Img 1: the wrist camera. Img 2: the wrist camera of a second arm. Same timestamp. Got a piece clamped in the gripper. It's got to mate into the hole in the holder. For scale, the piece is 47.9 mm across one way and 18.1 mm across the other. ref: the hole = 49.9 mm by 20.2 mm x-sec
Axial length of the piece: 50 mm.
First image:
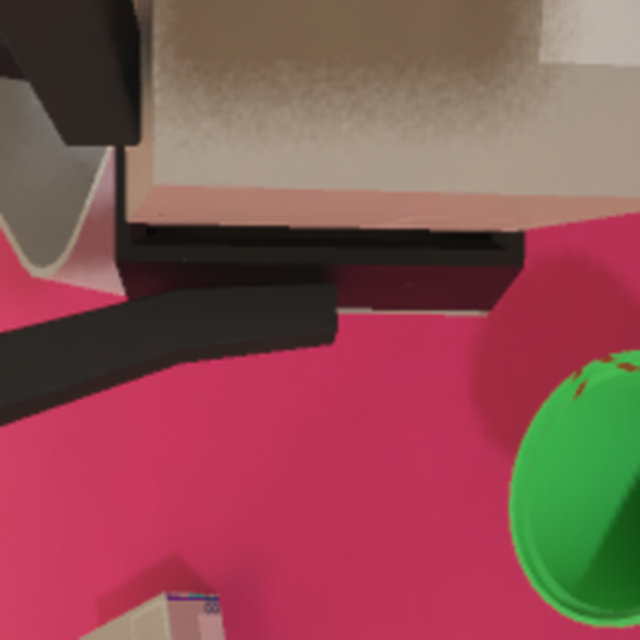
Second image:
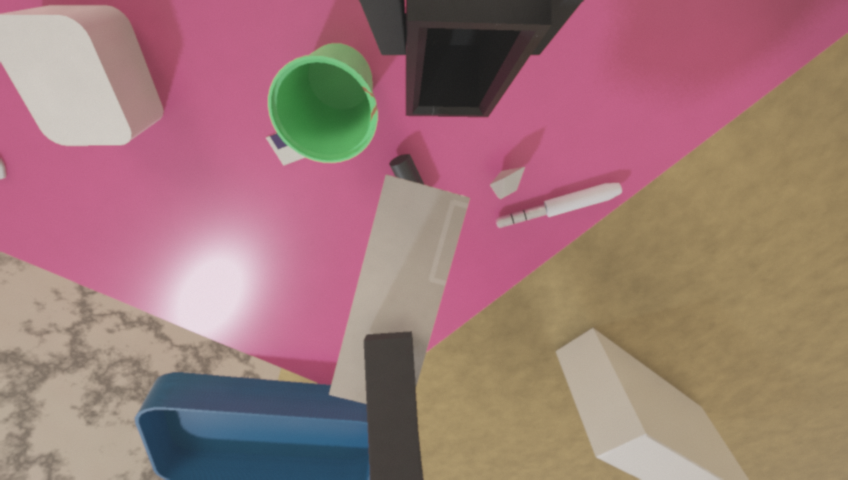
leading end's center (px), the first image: (328, 144)
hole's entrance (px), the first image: (321, 159)
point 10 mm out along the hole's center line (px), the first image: (326, 130)
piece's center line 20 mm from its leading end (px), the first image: (367, 120)
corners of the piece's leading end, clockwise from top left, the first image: (123, 49), (528, 66), (516, 231), (127, 222)
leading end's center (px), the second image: (425, 187)
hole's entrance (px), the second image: (459, 82)
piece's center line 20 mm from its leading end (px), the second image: (406, 258)
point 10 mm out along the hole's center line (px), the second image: (459, 119)
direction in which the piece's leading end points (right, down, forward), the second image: [0.26, -0.96, -0.11]
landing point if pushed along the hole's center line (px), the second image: (425, 80)
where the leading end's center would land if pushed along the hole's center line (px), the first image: (314, 226)

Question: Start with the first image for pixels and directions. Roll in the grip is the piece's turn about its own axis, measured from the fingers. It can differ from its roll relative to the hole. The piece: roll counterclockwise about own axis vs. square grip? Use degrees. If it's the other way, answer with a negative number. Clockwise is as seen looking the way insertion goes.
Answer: -1

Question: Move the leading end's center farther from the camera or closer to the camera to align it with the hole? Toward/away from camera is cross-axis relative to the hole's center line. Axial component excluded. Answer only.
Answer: farther

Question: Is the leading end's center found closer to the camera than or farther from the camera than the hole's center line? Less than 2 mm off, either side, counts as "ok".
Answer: closer

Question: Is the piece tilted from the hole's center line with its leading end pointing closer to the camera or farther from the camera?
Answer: farther

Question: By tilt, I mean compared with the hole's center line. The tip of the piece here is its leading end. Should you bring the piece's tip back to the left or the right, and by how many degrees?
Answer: The right, 10°

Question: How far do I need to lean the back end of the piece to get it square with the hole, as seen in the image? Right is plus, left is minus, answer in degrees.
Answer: -10°
